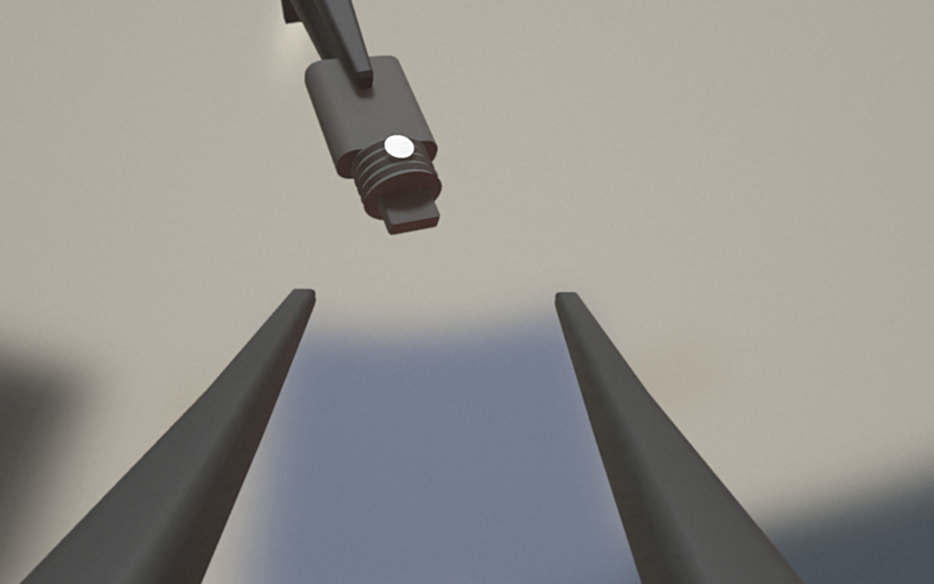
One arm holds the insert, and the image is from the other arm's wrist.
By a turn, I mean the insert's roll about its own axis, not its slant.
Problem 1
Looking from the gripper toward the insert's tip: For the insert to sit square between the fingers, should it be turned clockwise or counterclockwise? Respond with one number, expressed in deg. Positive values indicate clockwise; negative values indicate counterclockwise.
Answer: 6
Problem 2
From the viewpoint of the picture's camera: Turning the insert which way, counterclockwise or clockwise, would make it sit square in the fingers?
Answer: counterclockwise
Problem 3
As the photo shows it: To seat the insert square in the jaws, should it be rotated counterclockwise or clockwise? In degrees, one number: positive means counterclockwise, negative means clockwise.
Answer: 6
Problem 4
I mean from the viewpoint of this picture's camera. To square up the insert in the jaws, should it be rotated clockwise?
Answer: no
